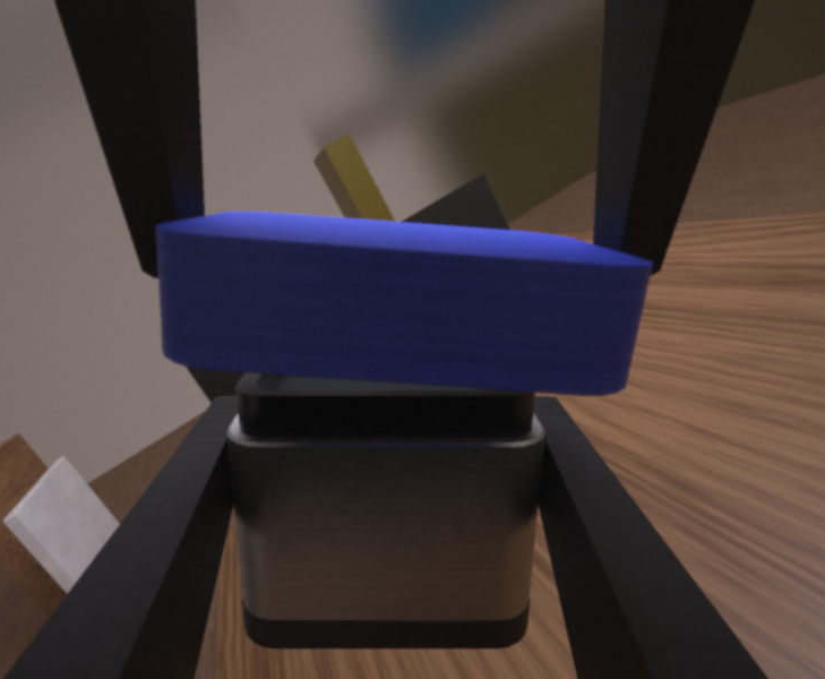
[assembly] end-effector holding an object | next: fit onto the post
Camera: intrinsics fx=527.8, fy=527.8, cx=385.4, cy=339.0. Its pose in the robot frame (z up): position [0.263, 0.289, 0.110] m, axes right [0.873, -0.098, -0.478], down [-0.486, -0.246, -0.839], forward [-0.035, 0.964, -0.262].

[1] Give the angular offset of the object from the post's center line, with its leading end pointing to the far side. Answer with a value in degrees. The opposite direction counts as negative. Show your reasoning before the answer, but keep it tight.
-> If it were straight, the object would be seen about 74° from end-on
It's seen about 74° from end-on
Its tail end leans 74 - 74 = 0°
Answer: 0
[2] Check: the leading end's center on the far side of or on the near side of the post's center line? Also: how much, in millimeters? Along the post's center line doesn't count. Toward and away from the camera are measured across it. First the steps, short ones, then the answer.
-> Leading end at (394, 334), post at (385, 360)
Gap along the axis ≈ 13.7 mm
Pushed straight on, it lands at (394, 412)
Its miss has a component of 50.8 px to the near side
Scale that way ≈ 1.88 px/mm
Offset = 50.8 / 1.88 = 27.0 mm
Answer: 27.0 mm to the near side
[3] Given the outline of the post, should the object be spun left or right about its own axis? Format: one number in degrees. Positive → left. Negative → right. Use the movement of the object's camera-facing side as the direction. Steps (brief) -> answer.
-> Across its leading end, its midline runs from (201, 320) to (584, 347)
Matched to the post, that would run from (201, 320) to (584, 347)
So it's rolled about 0°
Answer: 0
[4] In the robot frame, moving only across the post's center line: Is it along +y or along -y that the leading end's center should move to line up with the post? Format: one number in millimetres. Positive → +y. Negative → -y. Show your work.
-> Move right ≈ -1.6 mm, along [0.87, -0.11, -0.48]
Move to the far side ≈ 27.0 mm, along [0.11, 0.99, -0.02]
y: -1.6 × -0.11 + 27.0 × 0.99 = 26.9 mm
Answer: 26.9
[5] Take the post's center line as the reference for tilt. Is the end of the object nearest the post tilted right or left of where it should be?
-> left
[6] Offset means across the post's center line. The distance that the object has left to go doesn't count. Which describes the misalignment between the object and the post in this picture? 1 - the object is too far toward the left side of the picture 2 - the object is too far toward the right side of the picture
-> 2
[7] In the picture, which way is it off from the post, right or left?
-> right
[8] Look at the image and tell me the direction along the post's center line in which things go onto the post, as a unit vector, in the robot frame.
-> [-0.48, 0.04, -0.88]
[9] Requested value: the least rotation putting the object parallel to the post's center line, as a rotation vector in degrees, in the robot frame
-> [-1, -4, 0]
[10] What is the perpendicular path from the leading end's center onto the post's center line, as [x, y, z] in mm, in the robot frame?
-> [1.6, 27.0, 0.3]
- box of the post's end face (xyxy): [228, 335, 543, 395]
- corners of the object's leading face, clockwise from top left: (139, 366), (238, 292), (545, 314), (649, 401)
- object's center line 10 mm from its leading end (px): (399, 272)
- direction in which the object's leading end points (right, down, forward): [-0.07, 0.96, 0.28]
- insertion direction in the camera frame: [0.00, 0.96, 0.28]
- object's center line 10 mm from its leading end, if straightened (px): (394, 272)
